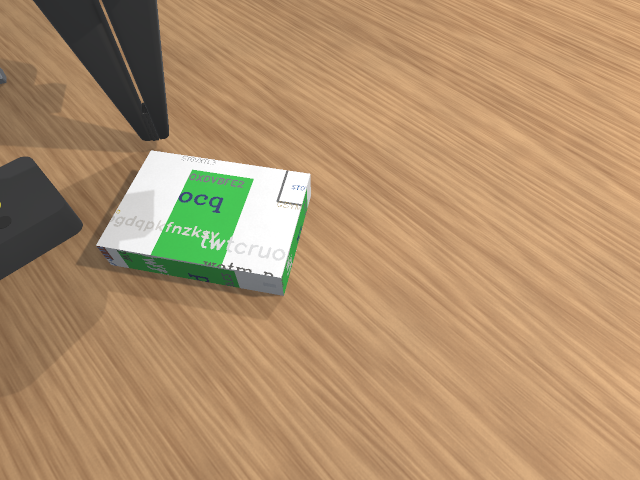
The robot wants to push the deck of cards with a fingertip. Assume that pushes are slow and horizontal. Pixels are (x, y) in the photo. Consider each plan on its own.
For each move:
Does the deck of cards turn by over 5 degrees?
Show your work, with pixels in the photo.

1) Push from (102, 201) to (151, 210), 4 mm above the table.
Center of mass: (213, 218)
The line of the push goes through the center of mass.
That leaves almost no lever to turn it.
Answer: No

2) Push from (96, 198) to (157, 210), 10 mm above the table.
Center of mass: (213, 218)
Looking along the push, its line passes 2 mm right of the center of mass.
That leaves almost no lever to turn it.
Answer: No
